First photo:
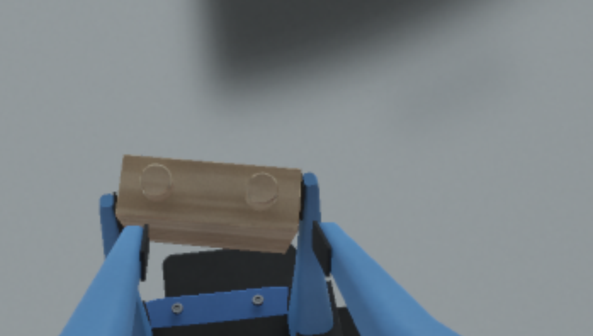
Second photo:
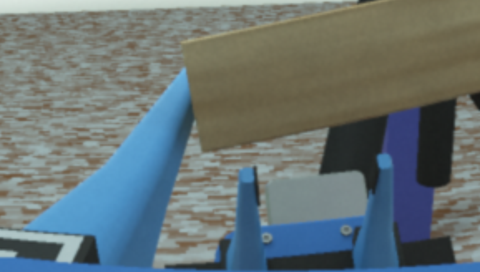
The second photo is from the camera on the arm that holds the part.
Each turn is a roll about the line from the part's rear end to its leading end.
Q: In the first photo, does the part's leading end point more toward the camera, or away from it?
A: toward
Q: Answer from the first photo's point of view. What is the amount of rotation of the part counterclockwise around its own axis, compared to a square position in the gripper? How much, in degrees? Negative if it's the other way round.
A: -11
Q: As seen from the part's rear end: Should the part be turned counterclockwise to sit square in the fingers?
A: no
